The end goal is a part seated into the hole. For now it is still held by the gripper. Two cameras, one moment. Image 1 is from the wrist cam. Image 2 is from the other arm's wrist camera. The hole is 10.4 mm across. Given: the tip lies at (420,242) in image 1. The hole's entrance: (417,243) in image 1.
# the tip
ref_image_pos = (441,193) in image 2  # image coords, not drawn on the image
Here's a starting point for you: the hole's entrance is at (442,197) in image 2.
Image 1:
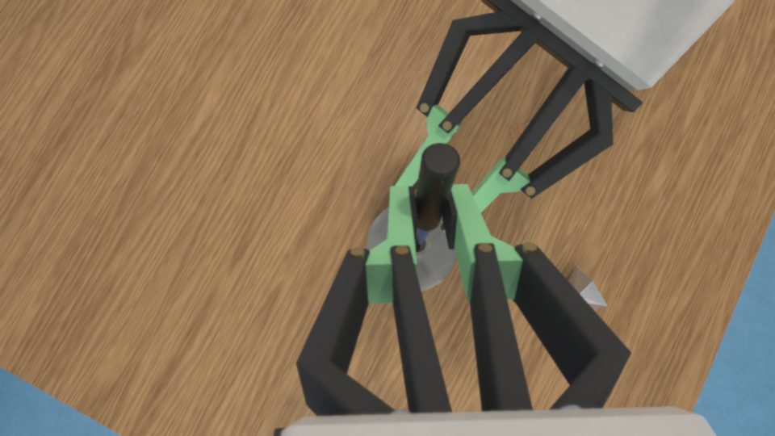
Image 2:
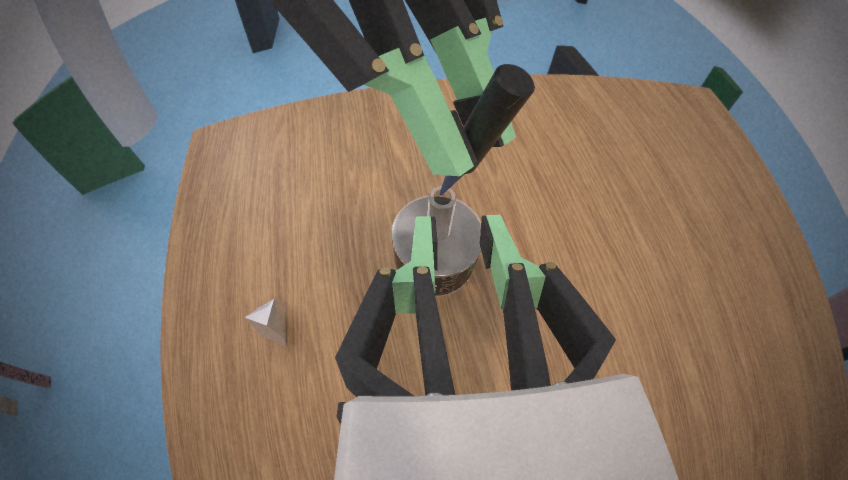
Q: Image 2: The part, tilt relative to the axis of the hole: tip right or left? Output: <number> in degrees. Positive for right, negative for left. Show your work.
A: Tip at (441,193)
50 mm back along its center line: (471,147)
If it were straight, that would be at (448,127)
The difference has a component of 24.2 px right
At about 2.41 px/mm, that's 24.2 / 2.41 = 10.0 mm
Its rear end leans asin(10.0 / 50) = 12° that way, so its tip points left
Final answer: -12

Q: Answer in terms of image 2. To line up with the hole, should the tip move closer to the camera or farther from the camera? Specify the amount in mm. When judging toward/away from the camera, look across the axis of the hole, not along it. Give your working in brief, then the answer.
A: Tip at (441,193), hole at (442,197)
Gap along the axis ≈ 4.6 mm
Pushed straight in, it lands at (440,198)
Its miss has a component of 1.8 px closer to the camera
Scale that way ≈ 1.49 px/mm
Offset = 1.8 / 1.49 = 1.2 mm
Final answer: 1.2 mm farther

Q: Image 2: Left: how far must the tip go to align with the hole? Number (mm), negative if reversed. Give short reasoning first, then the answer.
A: Tip at (441,193), hole at (442,197)
Gap along the axis ≈ 4.6 mm
Pushed straight in, it lands at (440,198)
Its miss has a component of 1.9 px left
Scale that way ≈ 1.81 px/mm
Offset = 1.9 / 1.81 = 1.0 mm
Final answer: -1.0

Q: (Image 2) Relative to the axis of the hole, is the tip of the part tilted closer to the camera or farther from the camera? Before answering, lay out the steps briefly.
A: Tip at (441,193)
50 mm back along its center line: (471,147)
If it were straight, that would be at (448,127)
The difference has a component of 14.3 px closer to the camera
At about 1.69 px/mm, that's 14.3 / 1.69 = 8.5 mm
Its rear end leans asin(8.5 / 50) = 10° that way, so its tip points farther from the camera
Final answer: farther
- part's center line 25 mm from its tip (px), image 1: (424,227)
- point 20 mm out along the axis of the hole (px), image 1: (420,241)
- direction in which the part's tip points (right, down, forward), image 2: [-0.20, 0.26, 0.94]
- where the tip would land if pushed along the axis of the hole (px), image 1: (419,243)

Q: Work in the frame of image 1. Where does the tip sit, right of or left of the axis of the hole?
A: right
